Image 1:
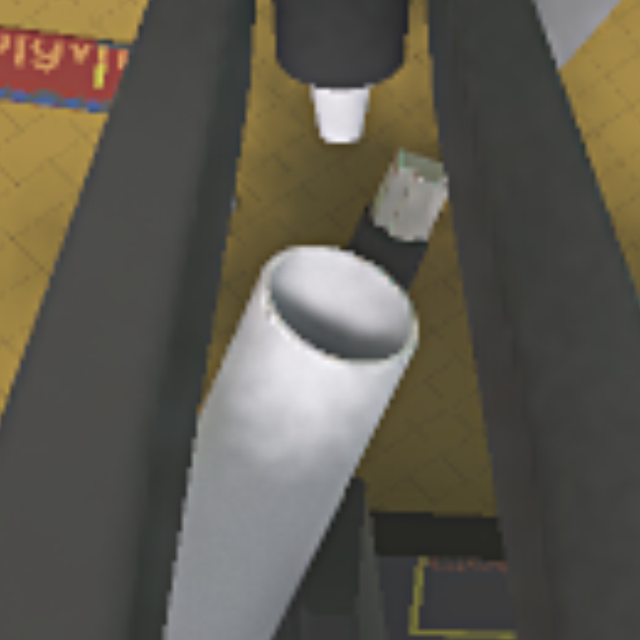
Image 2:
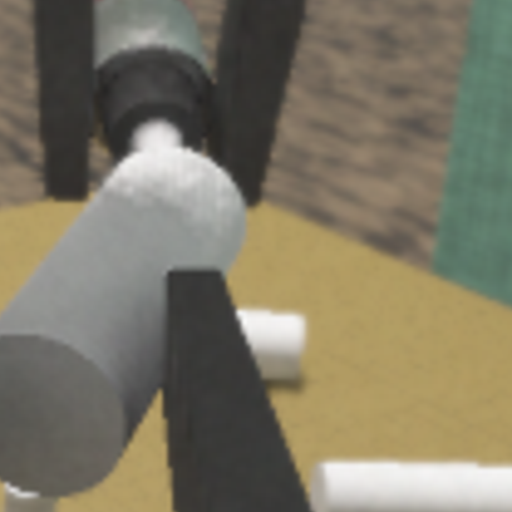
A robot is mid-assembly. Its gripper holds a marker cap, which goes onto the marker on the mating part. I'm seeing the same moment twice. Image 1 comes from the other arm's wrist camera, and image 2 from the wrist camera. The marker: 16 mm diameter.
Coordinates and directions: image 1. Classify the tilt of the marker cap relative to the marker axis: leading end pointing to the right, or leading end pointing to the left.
Right

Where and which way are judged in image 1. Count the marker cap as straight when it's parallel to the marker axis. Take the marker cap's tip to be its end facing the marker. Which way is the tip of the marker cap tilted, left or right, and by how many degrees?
Right, 19.8 degrees

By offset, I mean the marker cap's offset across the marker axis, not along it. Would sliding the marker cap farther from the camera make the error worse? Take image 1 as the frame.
No

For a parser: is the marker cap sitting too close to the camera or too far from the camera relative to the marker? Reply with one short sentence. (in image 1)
It is too close to the camera.

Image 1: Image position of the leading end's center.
[340, 304]

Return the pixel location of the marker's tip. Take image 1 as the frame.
[340, 130]

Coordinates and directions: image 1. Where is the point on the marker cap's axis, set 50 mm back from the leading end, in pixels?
[207, 592]

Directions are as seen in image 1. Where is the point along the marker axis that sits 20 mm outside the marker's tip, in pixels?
[340, 271]

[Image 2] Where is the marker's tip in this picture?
[161, 171]

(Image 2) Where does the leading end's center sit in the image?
[174, 215]

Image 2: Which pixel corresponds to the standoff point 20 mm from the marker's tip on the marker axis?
[171, 231]

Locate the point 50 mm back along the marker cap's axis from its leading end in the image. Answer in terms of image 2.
[48, 399]

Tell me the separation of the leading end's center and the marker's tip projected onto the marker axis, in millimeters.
22 mm

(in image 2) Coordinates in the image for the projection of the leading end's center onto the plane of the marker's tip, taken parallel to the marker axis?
[162, 151]

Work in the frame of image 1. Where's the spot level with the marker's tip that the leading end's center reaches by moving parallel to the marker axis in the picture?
[340, 147]

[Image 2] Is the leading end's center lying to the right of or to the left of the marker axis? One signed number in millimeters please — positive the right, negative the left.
1
